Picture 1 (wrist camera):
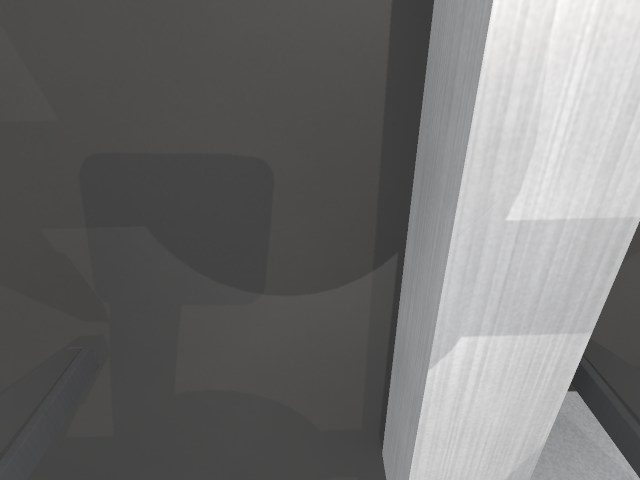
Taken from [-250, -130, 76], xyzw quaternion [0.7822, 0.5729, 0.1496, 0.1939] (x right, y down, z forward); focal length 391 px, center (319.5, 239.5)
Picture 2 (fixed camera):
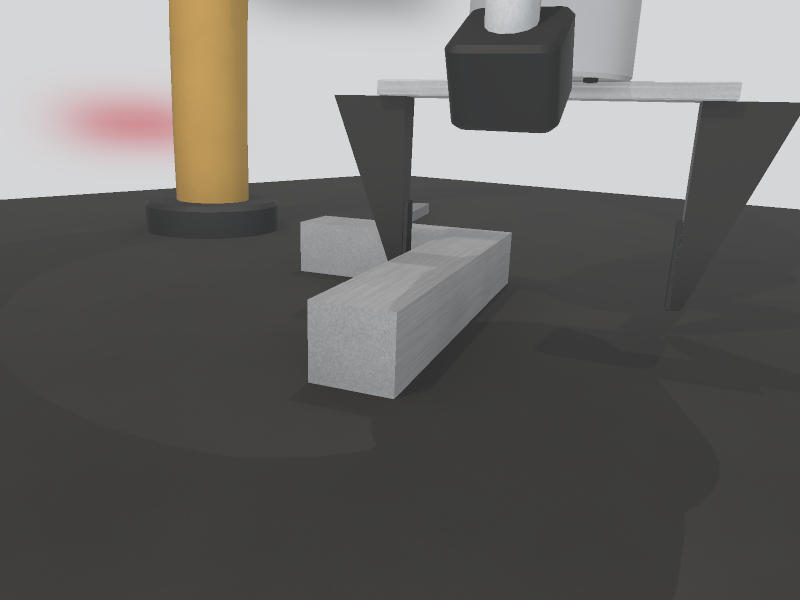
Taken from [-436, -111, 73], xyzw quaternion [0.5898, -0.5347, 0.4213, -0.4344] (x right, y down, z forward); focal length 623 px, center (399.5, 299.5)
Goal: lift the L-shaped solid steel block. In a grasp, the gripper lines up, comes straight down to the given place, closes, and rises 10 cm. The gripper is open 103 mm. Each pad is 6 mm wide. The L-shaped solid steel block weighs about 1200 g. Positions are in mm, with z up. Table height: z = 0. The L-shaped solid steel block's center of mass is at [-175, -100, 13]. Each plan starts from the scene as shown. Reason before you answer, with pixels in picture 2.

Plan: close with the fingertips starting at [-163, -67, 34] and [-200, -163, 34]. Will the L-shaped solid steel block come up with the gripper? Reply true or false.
Open fingertips: [341, 217] and [578, 241]
Their height above the table: 34 mm
Way in: clear.
Between the pads: nothing. They close 8 mm short of it.
Answer: false

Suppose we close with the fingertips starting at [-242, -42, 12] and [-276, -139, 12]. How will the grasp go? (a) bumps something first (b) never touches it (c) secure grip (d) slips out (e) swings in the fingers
Open fingertips: [226, 312] and [537, 367]
Their height above the table: 12 mm
Way in: clear.
The fingers overlap it by 13 mm from their tips.
Width at the pads: 27 mm
Once gripped, the pads press on it head-on.
Weight: about 1200 g
Center of mass: [413, 273], 85 mm horizontally from the middle of where it's gripped
That's more twist than the pads can resist.
Answer: e

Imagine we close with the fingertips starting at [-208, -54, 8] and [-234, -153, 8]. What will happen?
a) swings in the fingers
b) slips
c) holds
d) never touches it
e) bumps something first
Open fingertips: [289, 299] and [562, 335]
Their height above the table: 8 mm
Way in: clear.
The fingers overlap it by 18 mm from their tips.
Width at the pads: 26 mm
Once gripped, the pads press on it head-on.
Weight: about 1200 g
Center of mass: [413, 273], 46 mm horizontally from the middle of where it's gripped
That's more twist than the pads can resist.
Answer: a
